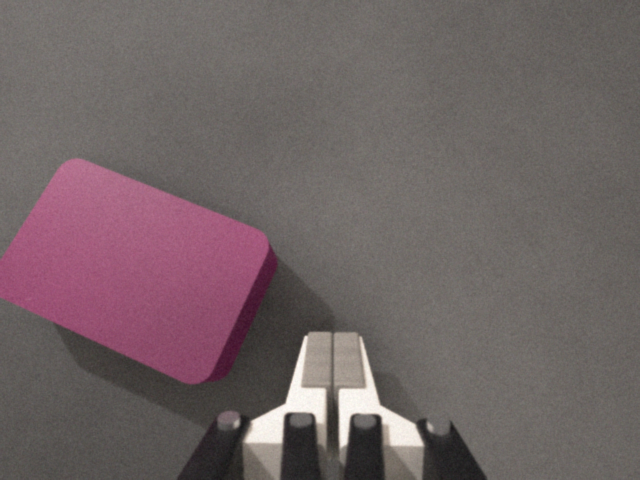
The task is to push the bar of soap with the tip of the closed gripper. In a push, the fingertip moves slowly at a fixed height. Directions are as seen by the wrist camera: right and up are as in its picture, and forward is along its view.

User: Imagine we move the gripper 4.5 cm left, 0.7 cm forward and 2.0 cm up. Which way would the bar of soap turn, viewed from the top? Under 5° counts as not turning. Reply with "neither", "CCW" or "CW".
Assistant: neither

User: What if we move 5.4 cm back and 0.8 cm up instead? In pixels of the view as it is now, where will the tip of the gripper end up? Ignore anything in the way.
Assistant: (341, 401)

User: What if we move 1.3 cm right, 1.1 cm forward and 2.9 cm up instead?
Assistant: (369, 271)

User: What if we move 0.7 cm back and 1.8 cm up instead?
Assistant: (333, 310)

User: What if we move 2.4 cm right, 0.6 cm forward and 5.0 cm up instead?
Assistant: (402, 208)

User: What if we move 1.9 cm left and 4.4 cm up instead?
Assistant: (274, 226)
